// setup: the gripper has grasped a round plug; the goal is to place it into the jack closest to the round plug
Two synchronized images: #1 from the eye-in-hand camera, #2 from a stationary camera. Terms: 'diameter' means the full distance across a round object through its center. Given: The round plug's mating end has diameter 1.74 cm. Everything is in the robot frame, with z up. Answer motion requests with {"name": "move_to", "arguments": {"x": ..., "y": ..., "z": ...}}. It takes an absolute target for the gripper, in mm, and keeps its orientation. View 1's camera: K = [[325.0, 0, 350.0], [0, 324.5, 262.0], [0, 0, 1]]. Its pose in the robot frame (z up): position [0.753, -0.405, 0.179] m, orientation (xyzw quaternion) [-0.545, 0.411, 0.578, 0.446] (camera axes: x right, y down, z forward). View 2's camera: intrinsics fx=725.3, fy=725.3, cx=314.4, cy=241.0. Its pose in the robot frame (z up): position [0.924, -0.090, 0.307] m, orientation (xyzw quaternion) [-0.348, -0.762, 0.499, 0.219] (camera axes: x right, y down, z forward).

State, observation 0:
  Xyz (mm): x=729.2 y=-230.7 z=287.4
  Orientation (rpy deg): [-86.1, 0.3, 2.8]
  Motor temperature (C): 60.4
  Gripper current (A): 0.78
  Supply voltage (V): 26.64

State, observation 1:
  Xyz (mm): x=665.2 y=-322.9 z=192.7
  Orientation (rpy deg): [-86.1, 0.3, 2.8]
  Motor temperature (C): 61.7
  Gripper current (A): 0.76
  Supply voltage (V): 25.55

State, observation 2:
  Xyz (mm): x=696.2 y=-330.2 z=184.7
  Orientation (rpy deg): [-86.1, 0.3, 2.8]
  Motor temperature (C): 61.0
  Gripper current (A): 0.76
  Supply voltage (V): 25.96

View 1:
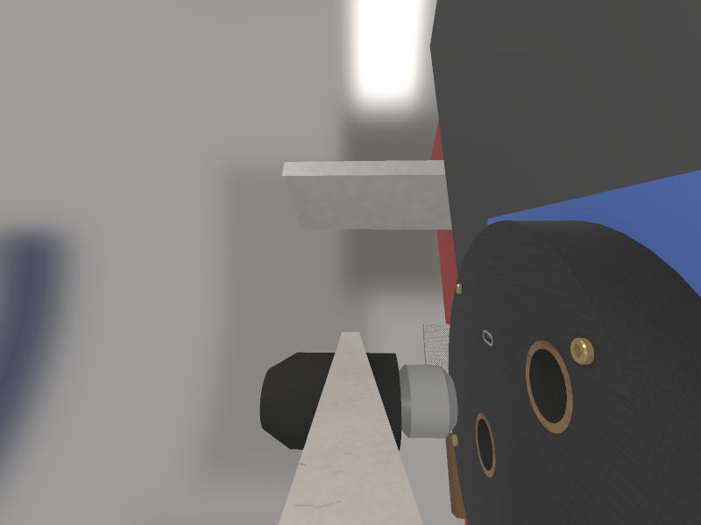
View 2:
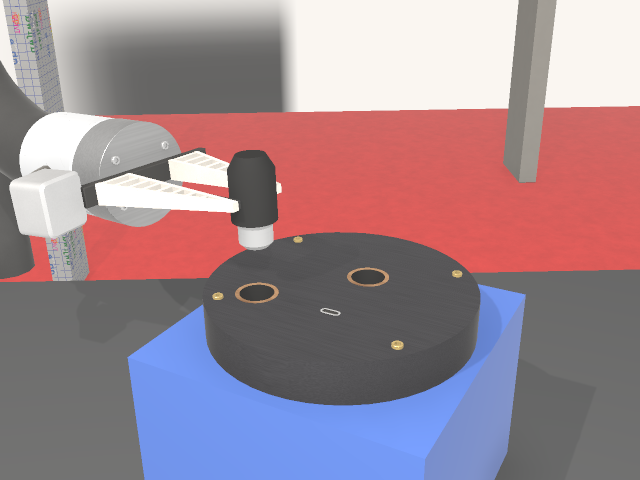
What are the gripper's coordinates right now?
x=696.2 y=-330.2 z=184.7

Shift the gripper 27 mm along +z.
{"name": "move_to", "arguments": {"x": 696.2, "y": -330.2, "z": 211.7}}

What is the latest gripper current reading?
0.76 A
